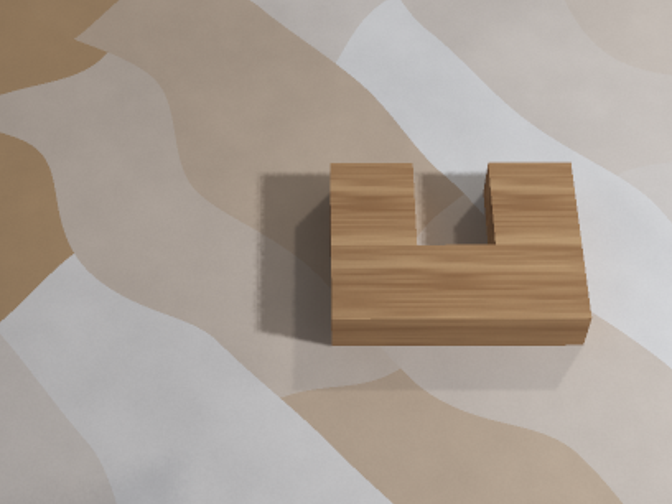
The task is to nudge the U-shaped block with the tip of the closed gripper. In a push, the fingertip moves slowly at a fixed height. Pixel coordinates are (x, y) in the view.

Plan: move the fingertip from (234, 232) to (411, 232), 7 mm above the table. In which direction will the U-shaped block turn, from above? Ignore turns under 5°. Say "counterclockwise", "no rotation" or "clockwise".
clockwise
